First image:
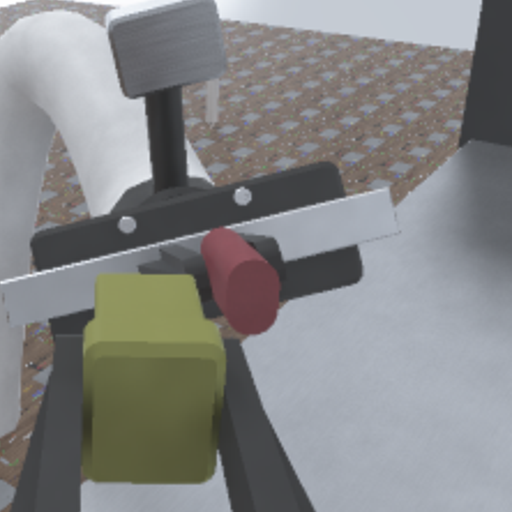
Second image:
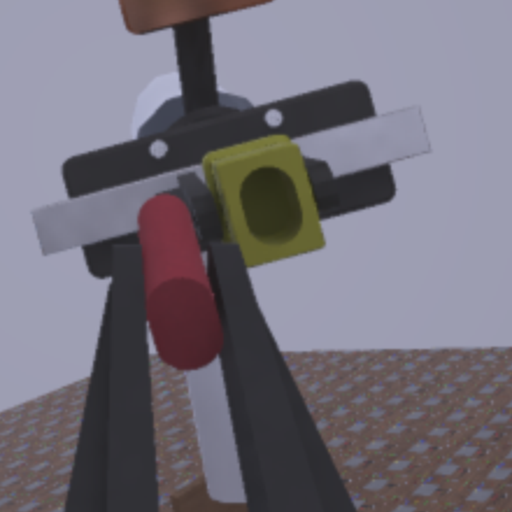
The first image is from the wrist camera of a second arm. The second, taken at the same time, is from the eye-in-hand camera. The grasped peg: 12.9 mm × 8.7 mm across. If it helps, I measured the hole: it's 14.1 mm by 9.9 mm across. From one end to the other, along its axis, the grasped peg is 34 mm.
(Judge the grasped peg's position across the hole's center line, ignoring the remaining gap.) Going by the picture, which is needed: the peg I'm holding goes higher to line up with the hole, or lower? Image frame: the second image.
higher
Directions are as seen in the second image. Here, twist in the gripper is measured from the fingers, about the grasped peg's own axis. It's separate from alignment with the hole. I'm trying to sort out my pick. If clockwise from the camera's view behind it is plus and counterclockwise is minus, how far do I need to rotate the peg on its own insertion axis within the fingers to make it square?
15°
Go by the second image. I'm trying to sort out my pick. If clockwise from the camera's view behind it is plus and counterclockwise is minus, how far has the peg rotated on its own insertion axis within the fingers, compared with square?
-15°
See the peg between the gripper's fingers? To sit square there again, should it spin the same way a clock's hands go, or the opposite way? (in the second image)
It should spin the same way as a clock's hands, by 15°.
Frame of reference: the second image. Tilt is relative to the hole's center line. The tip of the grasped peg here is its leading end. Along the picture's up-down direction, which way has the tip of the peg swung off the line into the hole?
Upward
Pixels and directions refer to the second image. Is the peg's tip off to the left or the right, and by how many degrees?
The left, 3°
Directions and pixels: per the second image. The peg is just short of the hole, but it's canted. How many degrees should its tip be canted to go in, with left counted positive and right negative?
-3°
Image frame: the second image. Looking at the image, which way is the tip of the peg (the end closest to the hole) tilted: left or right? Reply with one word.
left
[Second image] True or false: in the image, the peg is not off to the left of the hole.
False
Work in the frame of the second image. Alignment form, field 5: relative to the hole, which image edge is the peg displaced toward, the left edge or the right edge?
Left edge
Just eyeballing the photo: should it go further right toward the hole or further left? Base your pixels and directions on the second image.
It should go further right.
